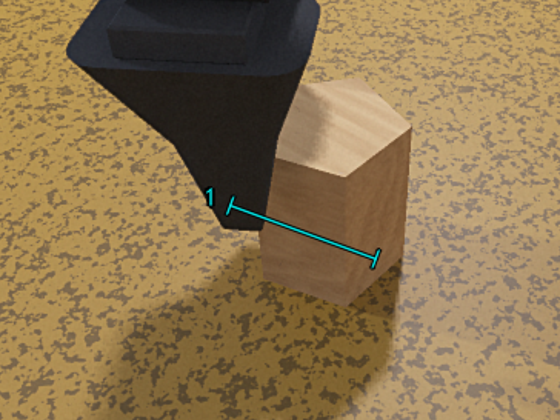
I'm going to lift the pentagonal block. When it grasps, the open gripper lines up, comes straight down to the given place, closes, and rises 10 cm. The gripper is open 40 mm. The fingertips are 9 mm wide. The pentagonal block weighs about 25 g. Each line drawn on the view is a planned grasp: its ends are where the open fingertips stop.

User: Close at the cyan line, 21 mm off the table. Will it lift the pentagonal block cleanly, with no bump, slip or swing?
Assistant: Yes.
